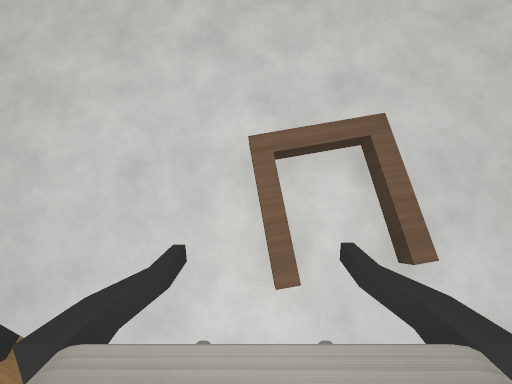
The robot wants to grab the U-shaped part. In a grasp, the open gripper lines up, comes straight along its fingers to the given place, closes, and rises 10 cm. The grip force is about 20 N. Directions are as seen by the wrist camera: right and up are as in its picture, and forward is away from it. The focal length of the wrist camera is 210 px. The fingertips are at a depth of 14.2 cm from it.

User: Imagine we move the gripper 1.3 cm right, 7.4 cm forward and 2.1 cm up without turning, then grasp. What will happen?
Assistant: It's held firmly, and lifts cleanly.

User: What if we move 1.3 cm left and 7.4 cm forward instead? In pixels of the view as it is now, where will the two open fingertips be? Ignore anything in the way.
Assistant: [197, 232] and [298, 231]

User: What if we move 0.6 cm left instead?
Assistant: [176, 252] and [330, 251]

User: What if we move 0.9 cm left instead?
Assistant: [172, 253] and [326, 251]

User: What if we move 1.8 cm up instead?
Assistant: [186, 226] and [340, 224]

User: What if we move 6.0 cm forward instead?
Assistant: [206, 235] and [315, 233]

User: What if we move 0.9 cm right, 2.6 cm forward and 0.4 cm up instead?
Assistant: [208, 239] and [338, 237]

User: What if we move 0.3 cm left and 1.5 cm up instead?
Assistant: [181, 231] and [334, 229]

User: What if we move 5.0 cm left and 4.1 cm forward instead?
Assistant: [144, 239] and [262, 238]
